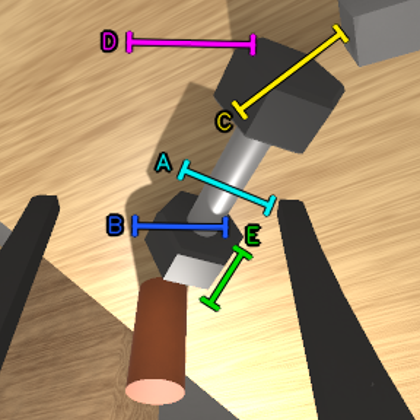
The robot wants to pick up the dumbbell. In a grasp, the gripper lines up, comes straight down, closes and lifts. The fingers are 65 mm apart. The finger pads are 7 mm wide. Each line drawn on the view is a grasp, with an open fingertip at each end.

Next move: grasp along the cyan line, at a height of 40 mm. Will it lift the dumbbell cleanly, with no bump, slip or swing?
No
